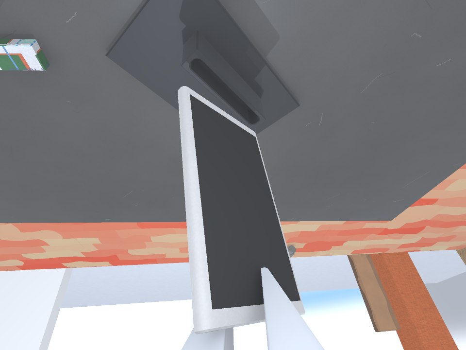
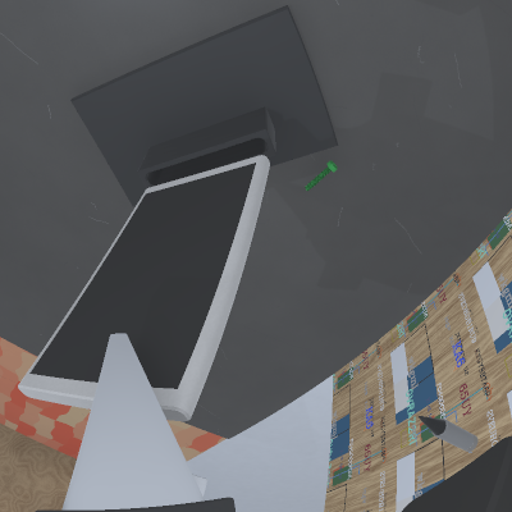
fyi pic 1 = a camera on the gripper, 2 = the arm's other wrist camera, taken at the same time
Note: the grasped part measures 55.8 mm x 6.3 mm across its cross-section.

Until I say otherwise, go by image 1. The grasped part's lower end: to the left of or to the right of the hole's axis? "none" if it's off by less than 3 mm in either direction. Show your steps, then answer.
Leading end at (221, 115), hole at (228, 95)
Gap along the axis ≈ 18.8 mm
Pushed straight in, it lands at (219, 95)
Its miss has a component of 8.3 px to the left
Scale that way ≈ 1.68 px/mm
Offset = 8.3 / 1.68 = 4.9 mm
Answer: left

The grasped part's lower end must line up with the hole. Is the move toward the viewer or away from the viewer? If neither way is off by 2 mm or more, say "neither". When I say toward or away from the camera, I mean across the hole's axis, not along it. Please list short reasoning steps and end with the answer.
Image 1: leading end at (221, 115), hole at (228, 95)
Image 2: leading end at (204, 178), hole at (204, 163)
Let g be the gap along the axis, d the offset away from image 1's camera, and s the offset to the right in image 1
s ≈ -5.0 mm
In image 1 it looks 9.5 mm out along the axis: 0.56 g + 0.83 d + 0.02 s = 9.5
In image 2 it looks 1.3 mm across the axis (right is positive): -1.0 d - 0.05 s = 1.3
Solving: g = 18.7 mm, d = -1.0 mm
Answer: neither

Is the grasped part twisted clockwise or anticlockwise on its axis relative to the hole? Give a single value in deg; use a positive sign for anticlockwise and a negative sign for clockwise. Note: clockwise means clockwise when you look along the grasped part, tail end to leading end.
3

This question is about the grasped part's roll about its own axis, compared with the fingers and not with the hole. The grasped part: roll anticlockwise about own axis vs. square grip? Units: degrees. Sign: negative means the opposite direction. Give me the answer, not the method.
31

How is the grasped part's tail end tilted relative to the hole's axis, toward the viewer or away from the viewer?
away

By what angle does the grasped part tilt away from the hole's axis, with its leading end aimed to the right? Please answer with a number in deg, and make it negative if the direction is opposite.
-4

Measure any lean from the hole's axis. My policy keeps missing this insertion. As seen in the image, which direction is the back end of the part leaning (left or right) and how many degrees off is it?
Right, 4 degrees

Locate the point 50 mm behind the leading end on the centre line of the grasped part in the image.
(236, 194)

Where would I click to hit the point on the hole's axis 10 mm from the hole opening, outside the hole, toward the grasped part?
(229, 106)

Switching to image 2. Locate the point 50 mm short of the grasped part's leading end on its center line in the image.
(162, 269)

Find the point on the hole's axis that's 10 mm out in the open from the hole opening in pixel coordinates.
(201, 176)

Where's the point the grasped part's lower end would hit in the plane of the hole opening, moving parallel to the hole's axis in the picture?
(209, 154)

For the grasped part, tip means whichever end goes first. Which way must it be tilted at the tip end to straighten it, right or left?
left

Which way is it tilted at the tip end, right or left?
right
